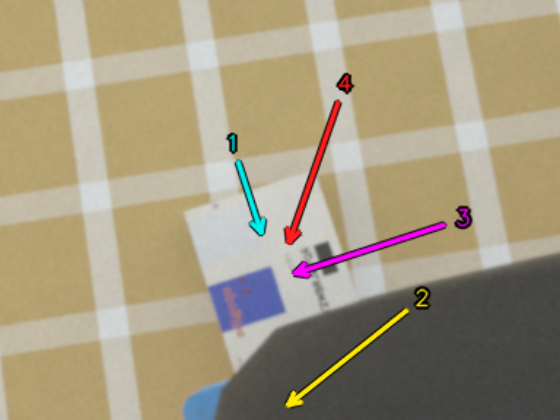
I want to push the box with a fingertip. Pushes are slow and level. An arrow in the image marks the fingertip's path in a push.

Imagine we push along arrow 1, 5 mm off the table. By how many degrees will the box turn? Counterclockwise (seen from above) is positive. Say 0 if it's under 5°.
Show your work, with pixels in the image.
The push goes from (238, 162) to (261, 232).
In the image, it goes mostly down.
The center of mass is at (277, 280).
The push's line passes through the center of mass.
Pushing down, through the center of mass, slides it with almost no turn.
Answer: 0
